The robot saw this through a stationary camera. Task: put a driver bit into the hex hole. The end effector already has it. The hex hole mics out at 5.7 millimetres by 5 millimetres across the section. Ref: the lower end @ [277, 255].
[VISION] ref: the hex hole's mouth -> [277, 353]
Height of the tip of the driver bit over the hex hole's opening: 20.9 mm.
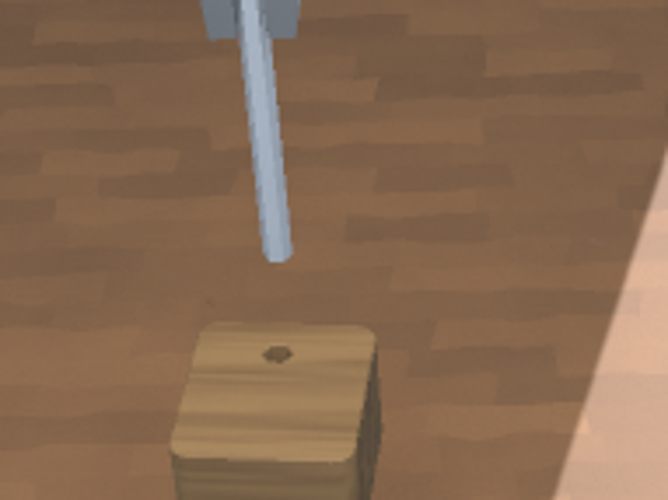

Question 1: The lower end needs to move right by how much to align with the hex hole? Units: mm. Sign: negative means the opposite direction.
-2.1
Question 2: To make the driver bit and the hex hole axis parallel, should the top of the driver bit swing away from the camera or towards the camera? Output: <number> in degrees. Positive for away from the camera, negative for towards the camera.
0.0
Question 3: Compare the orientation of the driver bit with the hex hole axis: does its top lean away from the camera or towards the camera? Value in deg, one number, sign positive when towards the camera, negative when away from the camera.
0.0
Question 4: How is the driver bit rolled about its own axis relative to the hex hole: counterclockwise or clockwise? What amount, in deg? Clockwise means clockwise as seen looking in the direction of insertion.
Can't tell exactly from this view: somewhere between 2.0° clockwise and 44.0° counterclockwise. I'd look again from closer, or from another side.
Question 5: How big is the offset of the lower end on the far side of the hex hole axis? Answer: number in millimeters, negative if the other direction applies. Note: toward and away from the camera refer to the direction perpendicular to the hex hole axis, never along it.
3.1
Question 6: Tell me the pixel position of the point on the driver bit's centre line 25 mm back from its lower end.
[266, 144]
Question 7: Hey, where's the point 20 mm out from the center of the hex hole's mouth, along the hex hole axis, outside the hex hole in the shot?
[268, 270]
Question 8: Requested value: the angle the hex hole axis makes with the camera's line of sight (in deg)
51.0
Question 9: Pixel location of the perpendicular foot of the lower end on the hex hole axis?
[267, 266]
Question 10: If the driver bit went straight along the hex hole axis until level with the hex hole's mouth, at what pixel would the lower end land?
[287, 342]
